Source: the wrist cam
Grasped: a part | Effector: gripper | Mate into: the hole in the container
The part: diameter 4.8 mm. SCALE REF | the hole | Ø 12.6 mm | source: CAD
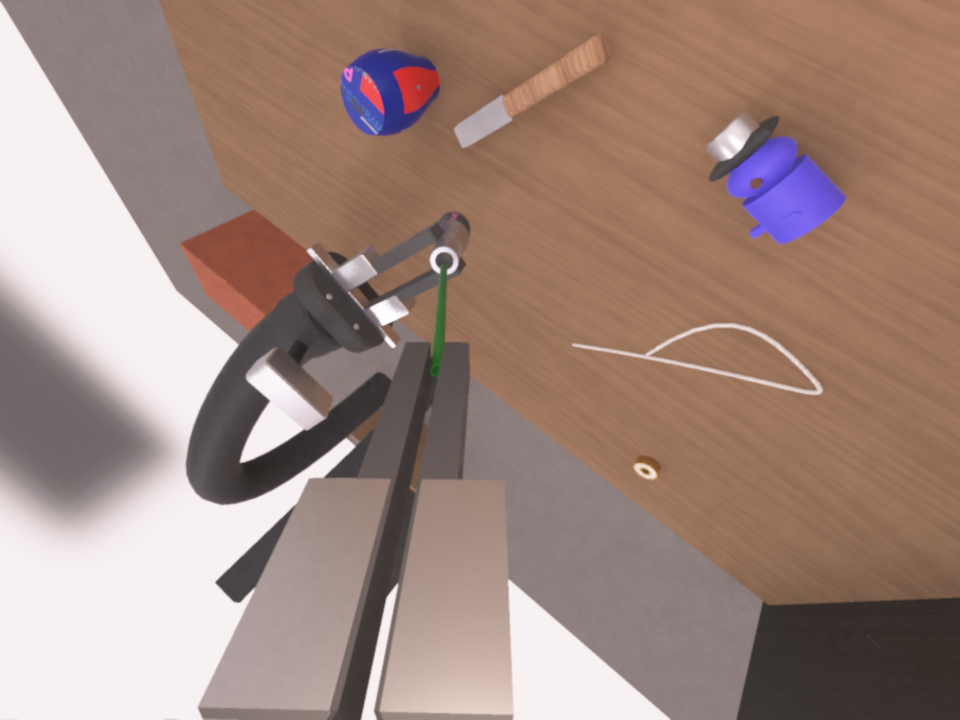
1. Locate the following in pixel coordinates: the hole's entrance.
[444, 261]
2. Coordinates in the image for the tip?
[443, 268]
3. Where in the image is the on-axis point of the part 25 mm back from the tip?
[443, 278]
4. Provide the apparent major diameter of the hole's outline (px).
19
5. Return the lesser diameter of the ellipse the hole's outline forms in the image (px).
18
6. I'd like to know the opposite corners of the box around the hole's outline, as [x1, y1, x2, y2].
[435, 251, 453, 270]
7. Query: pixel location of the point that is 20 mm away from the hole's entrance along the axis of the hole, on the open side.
[441, 271]
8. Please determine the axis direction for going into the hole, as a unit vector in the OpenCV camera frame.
[0.02, -0.53, 0.85]
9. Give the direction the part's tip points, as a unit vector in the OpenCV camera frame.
[-0.06, -0.46, 0.88]
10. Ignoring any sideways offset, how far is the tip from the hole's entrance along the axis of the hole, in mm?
2 mm
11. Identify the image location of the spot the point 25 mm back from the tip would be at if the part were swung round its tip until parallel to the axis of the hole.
[439, 281]
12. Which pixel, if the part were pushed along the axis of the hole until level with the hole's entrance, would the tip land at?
[444, 267]
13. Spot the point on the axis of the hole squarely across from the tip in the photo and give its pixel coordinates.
[444, 262]
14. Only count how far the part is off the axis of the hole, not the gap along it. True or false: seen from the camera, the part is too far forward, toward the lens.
False
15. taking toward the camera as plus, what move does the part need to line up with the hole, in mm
+4 mm
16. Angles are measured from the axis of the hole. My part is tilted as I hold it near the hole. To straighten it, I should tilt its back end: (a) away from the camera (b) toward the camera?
a
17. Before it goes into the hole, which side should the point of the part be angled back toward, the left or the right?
It should be angled back toward the right.
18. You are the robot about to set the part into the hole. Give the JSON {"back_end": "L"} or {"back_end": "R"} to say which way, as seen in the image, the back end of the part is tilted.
{"back_end": "R"}
